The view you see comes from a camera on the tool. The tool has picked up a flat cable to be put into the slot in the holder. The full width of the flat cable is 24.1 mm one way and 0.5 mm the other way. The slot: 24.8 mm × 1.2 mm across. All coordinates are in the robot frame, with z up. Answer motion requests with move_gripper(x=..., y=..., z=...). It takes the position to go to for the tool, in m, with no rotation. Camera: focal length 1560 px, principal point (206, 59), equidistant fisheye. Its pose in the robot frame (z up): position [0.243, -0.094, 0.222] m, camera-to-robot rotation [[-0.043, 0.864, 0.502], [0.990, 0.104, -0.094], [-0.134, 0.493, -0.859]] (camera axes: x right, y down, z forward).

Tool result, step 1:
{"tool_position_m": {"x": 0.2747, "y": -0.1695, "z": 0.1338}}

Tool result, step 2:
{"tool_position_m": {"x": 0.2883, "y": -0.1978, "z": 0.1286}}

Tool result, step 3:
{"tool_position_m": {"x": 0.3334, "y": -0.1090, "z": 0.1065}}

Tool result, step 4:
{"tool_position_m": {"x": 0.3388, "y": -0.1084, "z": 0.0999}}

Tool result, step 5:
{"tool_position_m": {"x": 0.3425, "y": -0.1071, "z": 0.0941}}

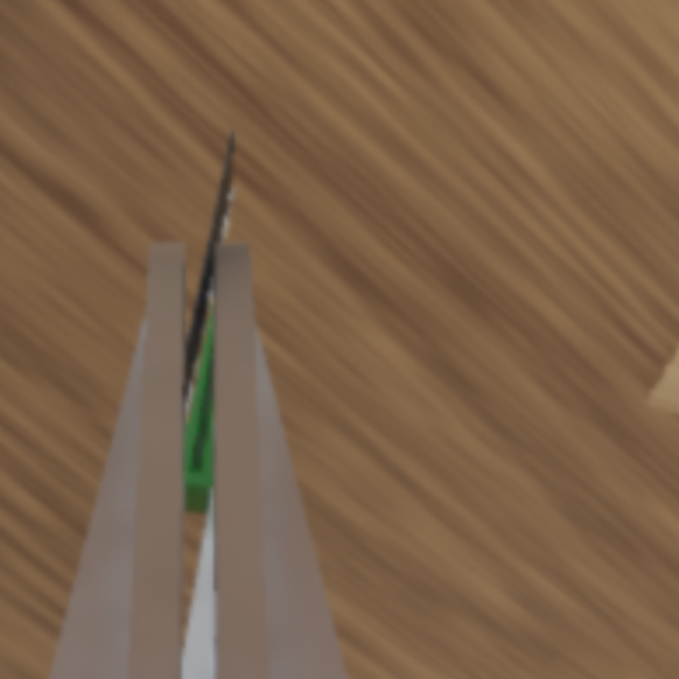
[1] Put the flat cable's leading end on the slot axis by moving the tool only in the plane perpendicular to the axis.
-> move_gripper(x=0.3408, y=-0.1068, z=0.0916)
